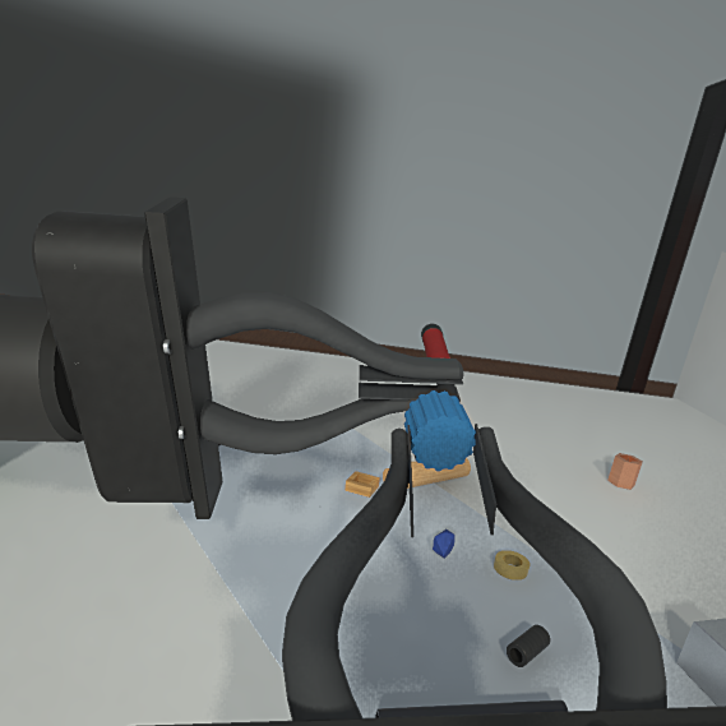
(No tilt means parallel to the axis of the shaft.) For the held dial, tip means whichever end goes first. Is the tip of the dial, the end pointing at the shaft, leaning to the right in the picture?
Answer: No
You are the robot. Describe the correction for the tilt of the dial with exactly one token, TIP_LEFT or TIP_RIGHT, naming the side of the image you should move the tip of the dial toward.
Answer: TIP_RIGHT
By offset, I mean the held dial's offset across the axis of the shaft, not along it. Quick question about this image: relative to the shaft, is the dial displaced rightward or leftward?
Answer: It's displaced leftward.
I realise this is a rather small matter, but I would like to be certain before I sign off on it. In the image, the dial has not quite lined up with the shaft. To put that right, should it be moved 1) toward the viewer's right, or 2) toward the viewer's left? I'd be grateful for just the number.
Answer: 1
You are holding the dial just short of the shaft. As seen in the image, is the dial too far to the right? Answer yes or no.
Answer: No
